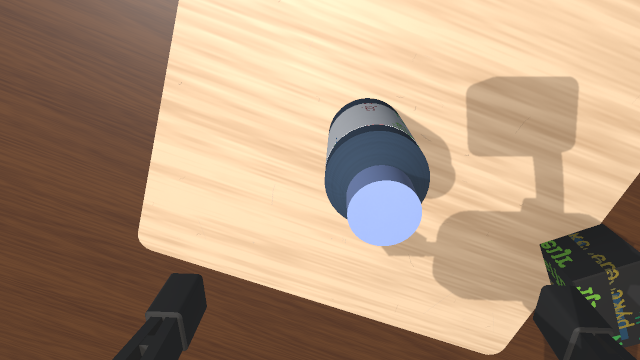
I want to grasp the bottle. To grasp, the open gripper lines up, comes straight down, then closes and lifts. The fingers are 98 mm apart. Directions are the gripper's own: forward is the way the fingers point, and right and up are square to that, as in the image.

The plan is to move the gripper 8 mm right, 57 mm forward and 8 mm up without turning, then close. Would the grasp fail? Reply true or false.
false

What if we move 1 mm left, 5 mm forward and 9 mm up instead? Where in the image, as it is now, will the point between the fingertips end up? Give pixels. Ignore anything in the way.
(364, 260)

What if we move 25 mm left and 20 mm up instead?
(282, 238)

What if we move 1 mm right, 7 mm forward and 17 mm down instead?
(367, 323)

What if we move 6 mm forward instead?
(366, 284)

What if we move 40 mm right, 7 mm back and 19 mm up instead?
(529, 261)

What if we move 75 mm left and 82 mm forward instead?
(208, 181)

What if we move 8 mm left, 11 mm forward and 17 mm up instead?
(340, 225)

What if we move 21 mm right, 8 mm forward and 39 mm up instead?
(450, 165)
